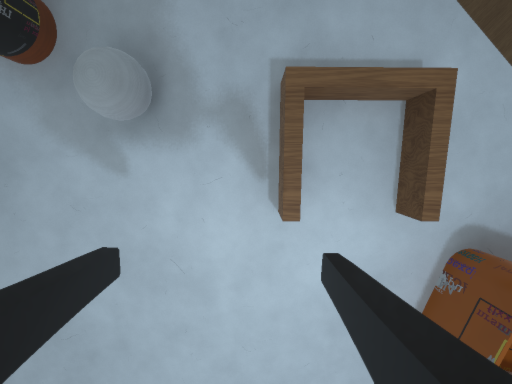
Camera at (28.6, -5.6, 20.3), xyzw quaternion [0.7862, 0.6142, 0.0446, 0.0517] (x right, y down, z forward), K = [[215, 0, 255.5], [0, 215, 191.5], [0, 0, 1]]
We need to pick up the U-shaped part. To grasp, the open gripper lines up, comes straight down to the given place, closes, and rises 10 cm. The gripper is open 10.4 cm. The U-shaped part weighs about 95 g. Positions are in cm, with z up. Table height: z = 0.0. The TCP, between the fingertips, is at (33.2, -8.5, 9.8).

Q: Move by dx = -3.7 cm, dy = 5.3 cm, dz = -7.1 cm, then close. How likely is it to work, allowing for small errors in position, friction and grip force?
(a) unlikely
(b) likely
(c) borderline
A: b

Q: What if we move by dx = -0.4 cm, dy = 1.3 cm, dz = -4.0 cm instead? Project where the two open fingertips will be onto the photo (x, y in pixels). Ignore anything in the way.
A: (171, 224) and (320, 228)

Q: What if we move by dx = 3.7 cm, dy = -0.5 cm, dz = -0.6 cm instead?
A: (138, 317) and (321, 321)

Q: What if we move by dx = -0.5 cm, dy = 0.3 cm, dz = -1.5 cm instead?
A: (138, 241) and (317, 245)

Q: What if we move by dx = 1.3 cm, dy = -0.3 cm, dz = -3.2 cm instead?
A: (151, 258) and (306, 262)
